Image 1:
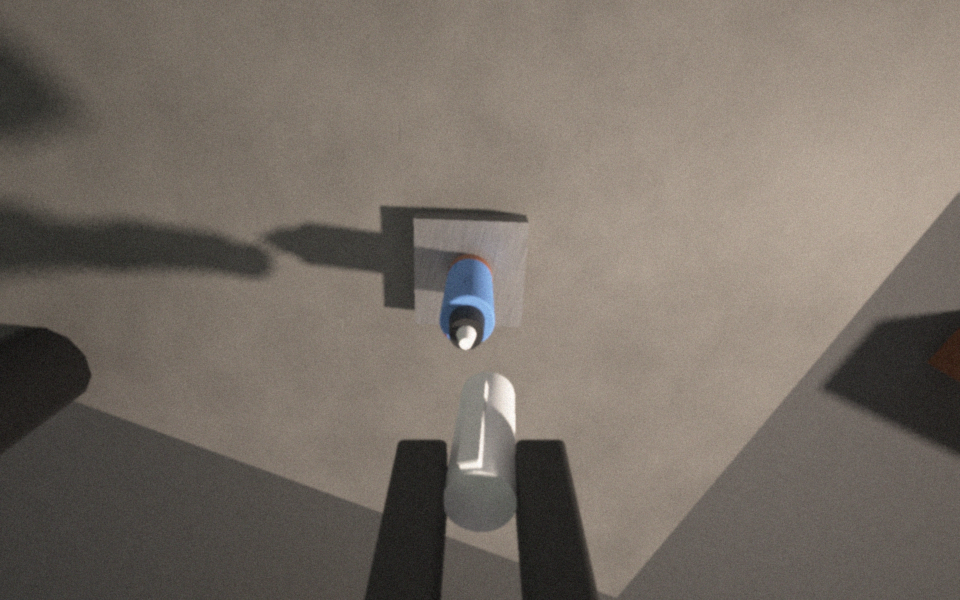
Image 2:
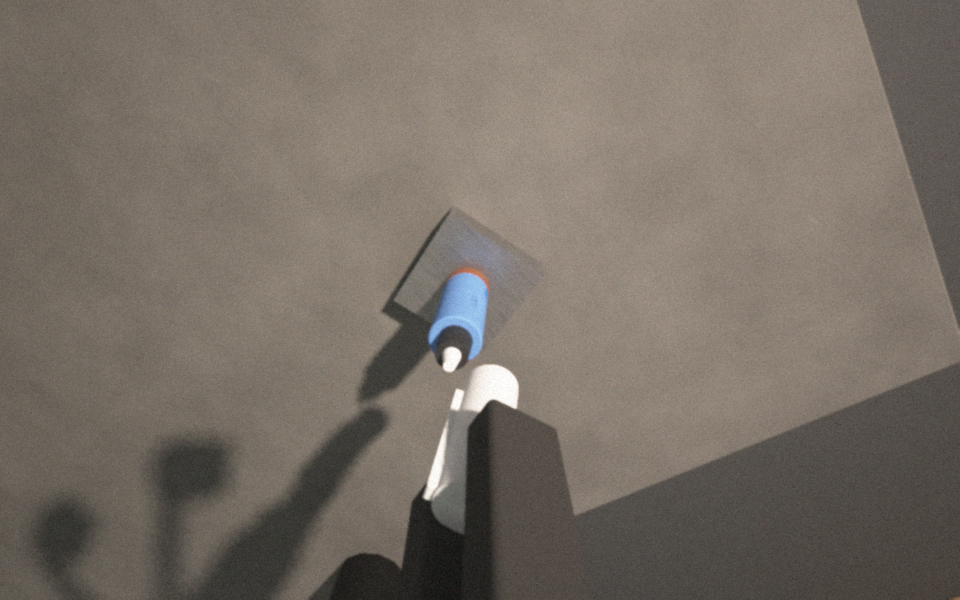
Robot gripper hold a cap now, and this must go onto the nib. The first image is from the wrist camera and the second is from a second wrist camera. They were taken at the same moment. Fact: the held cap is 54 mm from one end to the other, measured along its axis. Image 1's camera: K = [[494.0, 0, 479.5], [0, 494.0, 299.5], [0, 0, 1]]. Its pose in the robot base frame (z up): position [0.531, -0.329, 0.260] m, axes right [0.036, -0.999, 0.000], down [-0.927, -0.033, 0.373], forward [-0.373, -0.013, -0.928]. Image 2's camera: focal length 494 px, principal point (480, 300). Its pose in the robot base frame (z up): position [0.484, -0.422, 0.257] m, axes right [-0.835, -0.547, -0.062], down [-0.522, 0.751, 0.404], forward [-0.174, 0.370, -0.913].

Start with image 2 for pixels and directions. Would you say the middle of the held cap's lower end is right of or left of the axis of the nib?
right

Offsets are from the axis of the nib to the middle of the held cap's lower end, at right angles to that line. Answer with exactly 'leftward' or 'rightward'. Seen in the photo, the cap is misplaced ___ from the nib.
rightward

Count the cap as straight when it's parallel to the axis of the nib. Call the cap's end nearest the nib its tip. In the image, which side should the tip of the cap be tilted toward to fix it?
Left

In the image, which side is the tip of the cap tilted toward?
Right

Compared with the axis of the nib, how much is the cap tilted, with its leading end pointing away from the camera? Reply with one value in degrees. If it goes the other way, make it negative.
-2
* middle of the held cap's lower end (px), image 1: (487, 395)
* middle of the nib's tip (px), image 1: (465, 344)
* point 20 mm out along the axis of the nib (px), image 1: (464, 371)
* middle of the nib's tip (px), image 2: (449, 366)
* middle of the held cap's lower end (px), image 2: (491, 387)
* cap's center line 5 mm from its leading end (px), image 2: (489, 395)
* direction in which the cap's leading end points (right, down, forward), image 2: [0.14, -0.42, 0.90]
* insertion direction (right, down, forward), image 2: [0.06, -0.40, 0.91]
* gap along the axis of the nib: 12 mm
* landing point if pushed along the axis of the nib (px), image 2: (492, 369)
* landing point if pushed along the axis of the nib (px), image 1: (487, 377)

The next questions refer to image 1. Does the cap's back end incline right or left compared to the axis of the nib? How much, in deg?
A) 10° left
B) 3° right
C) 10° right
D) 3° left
D

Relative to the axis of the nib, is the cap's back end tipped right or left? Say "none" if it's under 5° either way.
none
